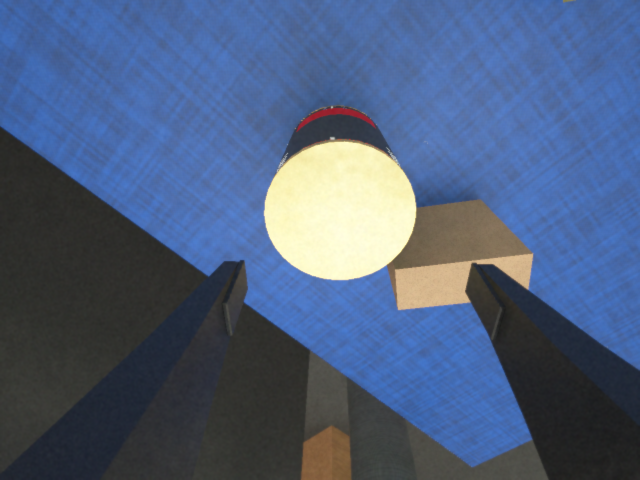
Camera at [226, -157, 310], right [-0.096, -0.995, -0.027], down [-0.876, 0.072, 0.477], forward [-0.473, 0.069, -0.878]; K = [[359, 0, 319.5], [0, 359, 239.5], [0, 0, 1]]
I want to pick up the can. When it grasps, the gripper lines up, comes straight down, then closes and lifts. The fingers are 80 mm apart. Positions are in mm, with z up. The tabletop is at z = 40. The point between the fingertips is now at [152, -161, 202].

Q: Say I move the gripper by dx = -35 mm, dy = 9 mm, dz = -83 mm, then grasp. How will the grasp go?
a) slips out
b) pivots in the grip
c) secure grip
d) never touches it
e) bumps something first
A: a
